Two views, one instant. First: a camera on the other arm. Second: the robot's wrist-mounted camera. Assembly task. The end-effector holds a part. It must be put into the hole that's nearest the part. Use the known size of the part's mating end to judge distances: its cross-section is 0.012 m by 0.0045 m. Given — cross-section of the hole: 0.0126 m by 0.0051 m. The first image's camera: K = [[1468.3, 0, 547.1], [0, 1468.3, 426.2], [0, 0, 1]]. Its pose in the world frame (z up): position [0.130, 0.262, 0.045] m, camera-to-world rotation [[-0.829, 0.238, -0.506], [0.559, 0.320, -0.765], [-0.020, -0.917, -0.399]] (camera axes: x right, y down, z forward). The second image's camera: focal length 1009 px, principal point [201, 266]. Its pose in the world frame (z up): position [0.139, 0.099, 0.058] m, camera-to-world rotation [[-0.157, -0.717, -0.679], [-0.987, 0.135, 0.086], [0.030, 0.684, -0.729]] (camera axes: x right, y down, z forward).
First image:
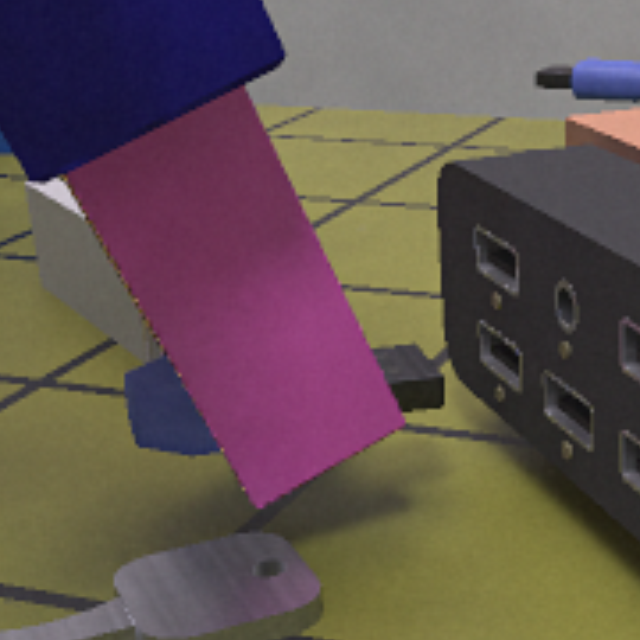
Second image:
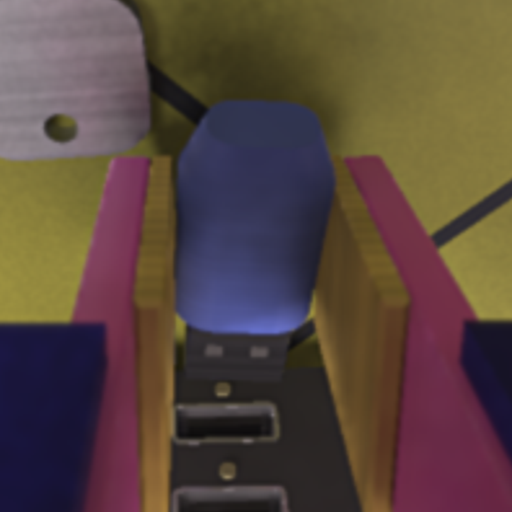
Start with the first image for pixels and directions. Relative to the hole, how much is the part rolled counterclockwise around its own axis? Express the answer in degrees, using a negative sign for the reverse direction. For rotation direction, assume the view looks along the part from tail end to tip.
-1
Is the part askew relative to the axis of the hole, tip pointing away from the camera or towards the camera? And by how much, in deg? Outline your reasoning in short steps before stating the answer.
If it were straight, the part would be seen about 72° from end-on
It's seen about 74° from end-on
Its tail end leans 74 - 72 = 2° away from the camera, so its tip points towards the camera
=> 2° towards
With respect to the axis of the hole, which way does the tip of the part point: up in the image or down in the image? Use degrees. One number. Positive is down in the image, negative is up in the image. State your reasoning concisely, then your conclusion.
Tip at [430, 374]
30 mm back along its center line: [192, 402]
If it were straight, that would be at [196, 417]
The difference has a component of 15.7 px up in the image
At about 8.31 px/mm, that's 15.7 / 8.31 = 1.9 mm
Its tail end leans asin(1.9 / 30) = 4° that way, so its tip points down in the image
=> +4
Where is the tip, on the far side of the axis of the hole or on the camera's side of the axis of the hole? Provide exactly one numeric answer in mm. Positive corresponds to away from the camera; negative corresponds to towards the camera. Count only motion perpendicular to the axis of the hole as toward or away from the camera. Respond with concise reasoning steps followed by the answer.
The first image: tip at [430, 374], hole at [499, 355]
The second image: tip at [232, 366], hole at [224, 422]
Let g be the gap along the axis, d the offset away from the first image's camera, and s the offset downward in the first image
s ≈ 0.8 mm
In the first image it looks 9.2 mm out along the axis: 0.93 g + 0.36 d = 9.2
In the second image it looks 0.7 mm across the axis (right is positive): 0.9 d - 0.44 s = 0.7
Solving: g = 9.4 mm, d = 1.2 mm
=> +1.2
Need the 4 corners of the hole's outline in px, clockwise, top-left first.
[480, 322], [518, 352], [520, 390], [481, 358]
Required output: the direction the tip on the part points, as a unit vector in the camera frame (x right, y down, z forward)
[0.93, -0.12, 0.35]
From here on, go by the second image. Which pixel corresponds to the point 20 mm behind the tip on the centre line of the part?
[247, 251]
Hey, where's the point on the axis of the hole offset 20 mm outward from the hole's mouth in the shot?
[227, 313]
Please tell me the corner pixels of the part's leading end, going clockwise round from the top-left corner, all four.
[183, 351], [280, 354], [282, 382], [183, 379]
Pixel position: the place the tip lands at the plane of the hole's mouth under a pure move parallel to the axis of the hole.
[230, 415]
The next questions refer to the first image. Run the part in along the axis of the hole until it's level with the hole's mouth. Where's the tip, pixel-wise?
[497, 362]
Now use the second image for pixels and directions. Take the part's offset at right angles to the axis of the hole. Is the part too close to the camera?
No.
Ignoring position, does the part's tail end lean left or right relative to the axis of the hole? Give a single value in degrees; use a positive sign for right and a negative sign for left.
+3
